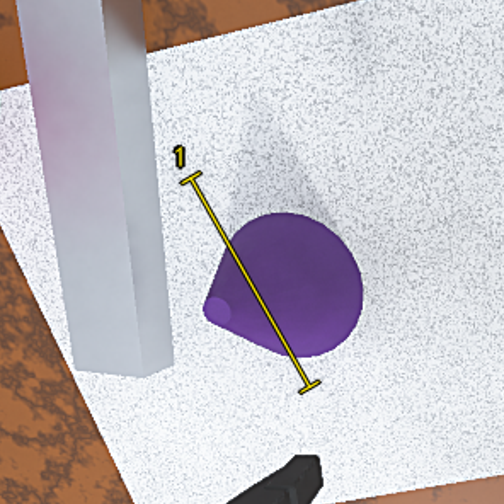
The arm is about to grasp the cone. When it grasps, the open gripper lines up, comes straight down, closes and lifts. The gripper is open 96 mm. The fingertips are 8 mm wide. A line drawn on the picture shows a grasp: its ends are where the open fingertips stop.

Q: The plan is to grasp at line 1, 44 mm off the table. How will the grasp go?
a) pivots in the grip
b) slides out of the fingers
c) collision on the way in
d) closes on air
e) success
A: e
